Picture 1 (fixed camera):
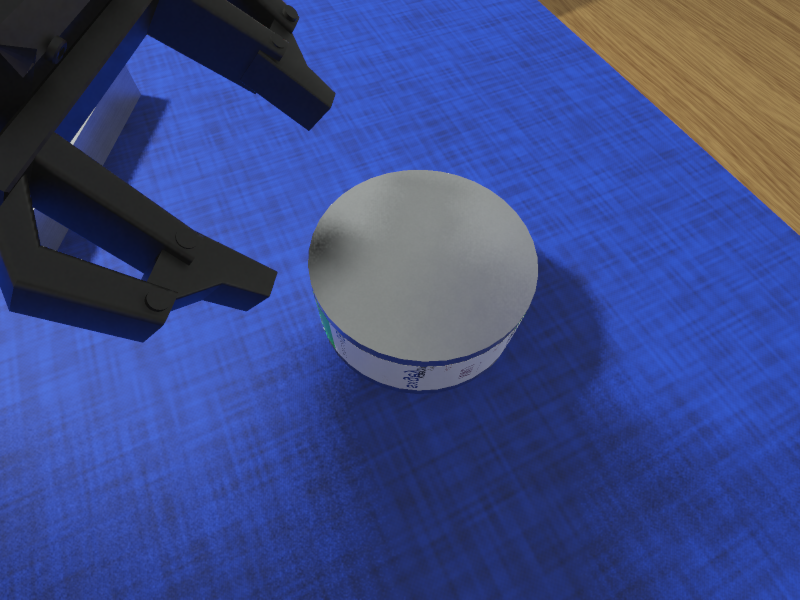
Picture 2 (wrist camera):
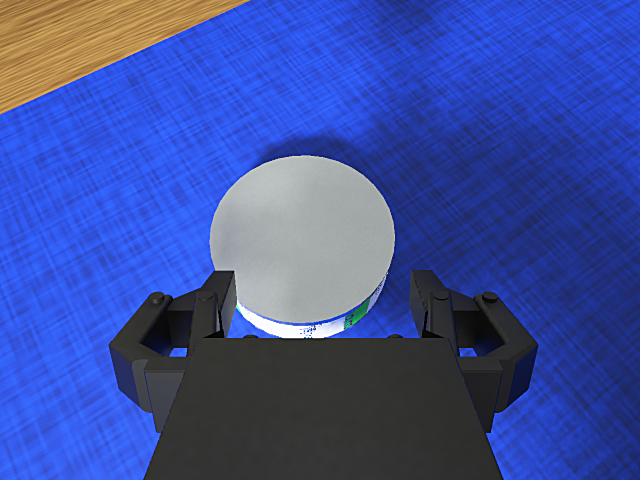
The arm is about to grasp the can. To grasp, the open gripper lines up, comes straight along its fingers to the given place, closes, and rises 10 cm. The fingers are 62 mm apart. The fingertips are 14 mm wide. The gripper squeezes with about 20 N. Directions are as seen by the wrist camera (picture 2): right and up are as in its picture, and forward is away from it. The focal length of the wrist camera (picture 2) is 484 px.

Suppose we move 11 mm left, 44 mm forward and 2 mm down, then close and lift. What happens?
A finger hits the can on the way in.
